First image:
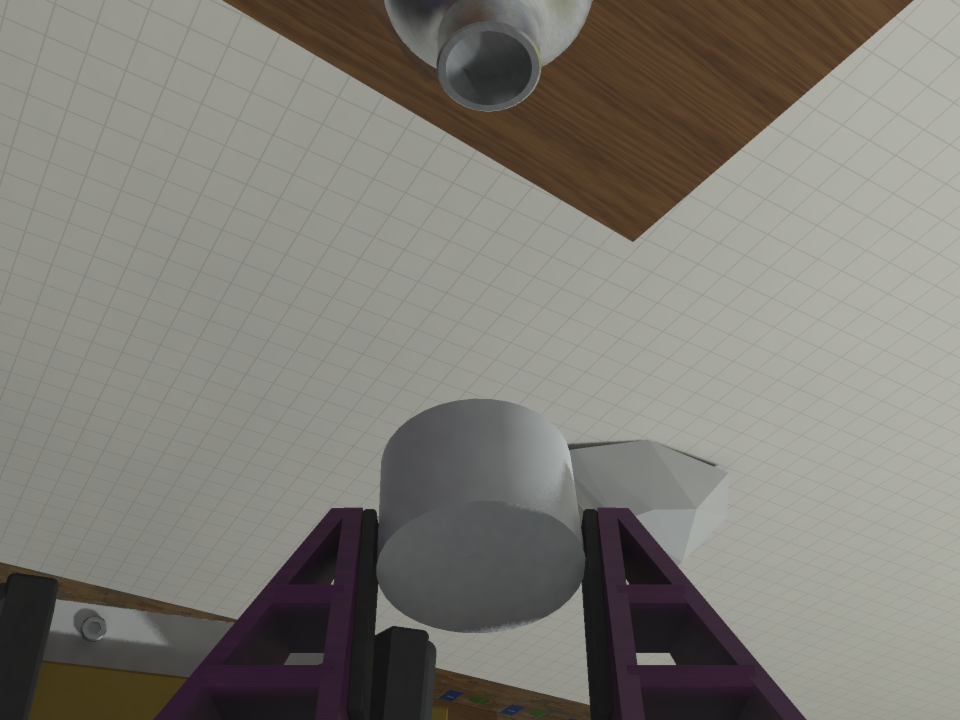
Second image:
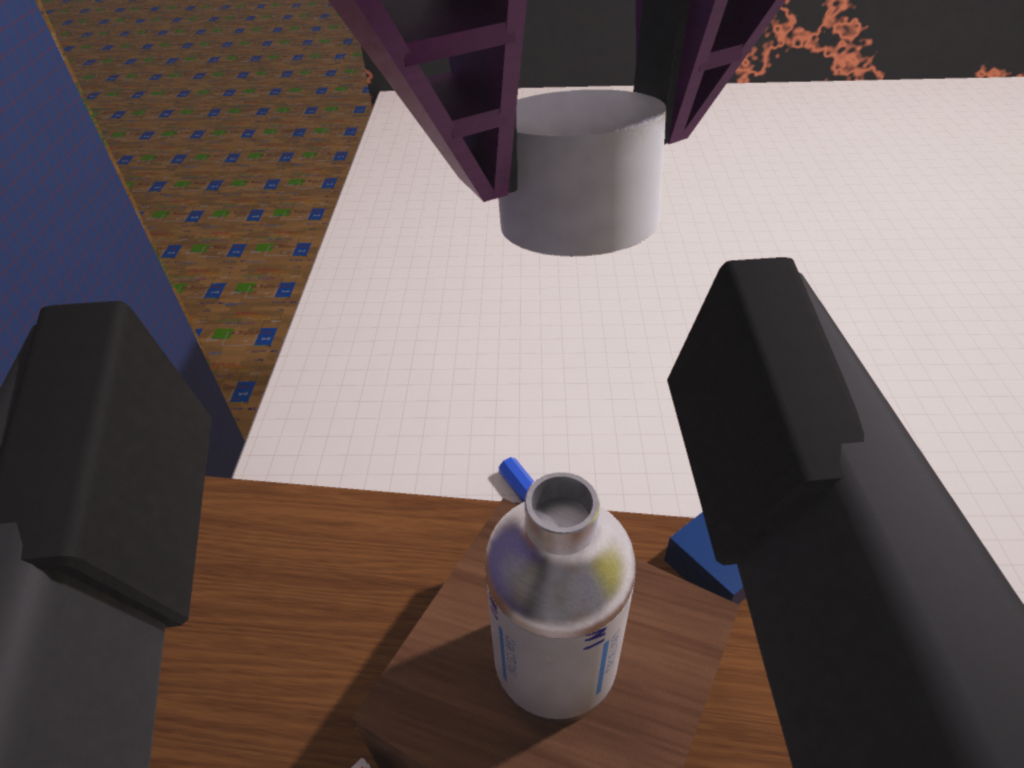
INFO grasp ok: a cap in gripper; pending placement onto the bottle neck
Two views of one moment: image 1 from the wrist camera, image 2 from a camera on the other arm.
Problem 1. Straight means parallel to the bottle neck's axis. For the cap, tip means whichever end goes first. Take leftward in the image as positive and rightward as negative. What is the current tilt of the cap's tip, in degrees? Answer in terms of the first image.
2.4°

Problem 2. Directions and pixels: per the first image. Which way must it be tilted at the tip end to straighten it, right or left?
right

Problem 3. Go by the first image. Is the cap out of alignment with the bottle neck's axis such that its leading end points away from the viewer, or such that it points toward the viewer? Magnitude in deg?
away, 9.3°

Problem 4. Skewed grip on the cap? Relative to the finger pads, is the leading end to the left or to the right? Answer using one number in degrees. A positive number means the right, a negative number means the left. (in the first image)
-2.4

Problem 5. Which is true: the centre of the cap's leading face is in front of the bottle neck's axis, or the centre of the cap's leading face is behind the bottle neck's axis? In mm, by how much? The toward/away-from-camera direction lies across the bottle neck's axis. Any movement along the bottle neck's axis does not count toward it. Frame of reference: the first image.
behind, 5 mm

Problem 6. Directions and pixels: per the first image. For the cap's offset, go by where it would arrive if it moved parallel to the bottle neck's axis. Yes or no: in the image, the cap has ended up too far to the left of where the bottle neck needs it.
Yes

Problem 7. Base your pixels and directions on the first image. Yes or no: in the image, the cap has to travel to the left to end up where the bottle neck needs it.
No

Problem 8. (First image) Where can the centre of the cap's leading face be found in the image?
(475, 466)

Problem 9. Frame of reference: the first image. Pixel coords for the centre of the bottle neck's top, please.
(488, 69)

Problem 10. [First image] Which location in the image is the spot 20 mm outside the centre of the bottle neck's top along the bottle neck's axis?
(489, 138)

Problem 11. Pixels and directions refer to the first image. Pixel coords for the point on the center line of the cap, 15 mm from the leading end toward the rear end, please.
(480, 557)

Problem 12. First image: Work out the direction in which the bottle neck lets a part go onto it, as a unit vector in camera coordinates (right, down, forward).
[0.00, -0.76, 0.65]

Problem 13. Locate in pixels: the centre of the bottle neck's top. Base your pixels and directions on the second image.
(562, 501)

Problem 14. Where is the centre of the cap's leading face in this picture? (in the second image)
(578, 223)

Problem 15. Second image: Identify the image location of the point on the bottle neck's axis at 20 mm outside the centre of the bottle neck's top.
(564, 450)

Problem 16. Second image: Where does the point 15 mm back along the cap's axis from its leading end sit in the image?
(577, 125)

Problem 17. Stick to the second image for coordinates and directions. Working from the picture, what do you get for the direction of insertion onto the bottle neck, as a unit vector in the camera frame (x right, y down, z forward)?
[0.03, 0.71, 0.71]

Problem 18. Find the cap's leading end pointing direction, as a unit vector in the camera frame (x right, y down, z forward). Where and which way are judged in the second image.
[0.07, 0.81, 0.58]

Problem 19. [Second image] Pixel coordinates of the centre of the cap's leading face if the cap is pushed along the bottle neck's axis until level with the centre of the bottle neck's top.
(564, 518)

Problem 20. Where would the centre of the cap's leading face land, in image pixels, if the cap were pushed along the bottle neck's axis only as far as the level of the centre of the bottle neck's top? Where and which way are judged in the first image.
(477, 90)

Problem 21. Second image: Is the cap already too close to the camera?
Yes

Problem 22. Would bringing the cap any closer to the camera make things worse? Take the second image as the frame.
Yes
